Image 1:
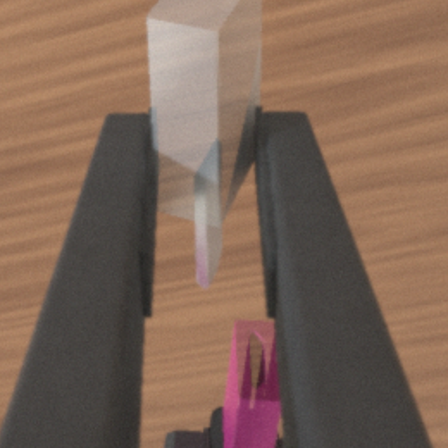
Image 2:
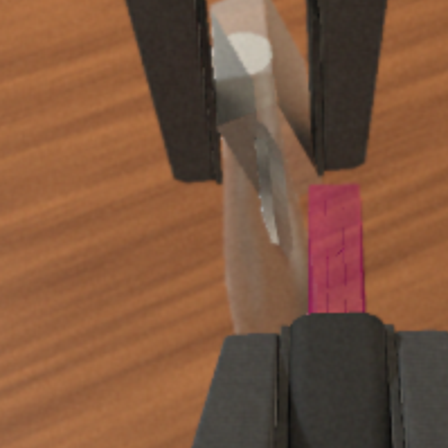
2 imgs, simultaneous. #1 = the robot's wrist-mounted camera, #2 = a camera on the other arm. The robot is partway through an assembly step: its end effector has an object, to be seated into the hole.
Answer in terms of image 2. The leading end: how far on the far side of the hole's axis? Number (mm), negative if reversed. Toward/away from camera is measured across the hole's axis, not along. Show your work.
Image 2: leading end at (282, 253), hole at (335, 227)
Image 1: leading end at (211, 278), hole at (258, 358)
Let g be the gap along the axis, d the offset away from image 2's camera, and s the offset to the right in image 2
s ≈ -5.4 mm
In image 2 it looks -2.7 mm out along the axis: 0.68 g - 0.73 d - 0.02 s = -2.7
In image 1 it looks 7.8 mm out along the axis: 0.65 g + 0.74 d + 0.16 s = 7.8
Solving: g = 4.3 mm, d = 7.9 mm
Final answer: 7.9
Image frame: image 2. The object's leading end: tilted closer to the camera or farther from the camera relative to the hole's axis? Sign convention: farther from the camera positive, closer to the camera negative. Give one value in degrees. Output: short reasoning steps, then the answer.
Leading end at (282, 253)
30 mm back along its center line: (263, 82)
If it were straight, that would be at (286, 83)
The difference has a component of 1.6 px closer to the camera
At about 6.55 px/mm, that's 1.6 / 6.55 = 0.2 mm
Its back end leans asin(0.2 / 30) = 0° that way
Final answer: 0
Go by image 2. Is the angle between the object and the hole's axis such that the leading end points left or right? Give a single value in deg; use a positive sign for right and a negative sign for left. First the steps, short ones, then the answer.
Leading end at (282, 253)
30 mm back along its center line: (263, 82)
If it were straight, that would be at (286, 83)
The difference has a component of 22.3 px left
At about 8.11 px/mm, that's 22.3 / 8.11 = 2.7 mm
Its back end leans asin(2.7 / 30) = 5° that way, so its leading end points right
Final answer: 5
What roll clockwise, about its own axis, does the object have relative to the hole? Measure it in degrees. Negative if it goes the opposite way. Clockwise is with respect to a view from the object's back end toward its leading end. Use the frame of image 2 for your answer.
21
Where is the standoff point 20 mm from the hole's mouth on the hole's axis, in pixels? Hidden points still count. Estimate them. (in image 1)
(277, 229)
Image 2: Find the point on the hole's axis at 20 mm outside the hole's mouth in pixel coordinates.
(332, 103)
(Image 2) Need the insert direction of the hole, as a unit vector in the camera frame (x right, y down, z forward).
[-0.01, 0.65, -0.76]
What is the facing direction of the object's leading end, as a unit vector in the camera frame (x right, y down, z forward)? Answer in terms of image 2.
[0.08, 0.66, -0.75]
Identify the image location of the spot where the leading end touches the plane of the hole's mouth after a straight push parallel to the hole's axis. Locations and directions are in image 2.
(281, 283)
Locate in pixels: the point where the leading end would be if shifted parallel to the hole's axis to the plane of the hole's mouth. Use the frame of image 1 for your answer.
(208, 303)
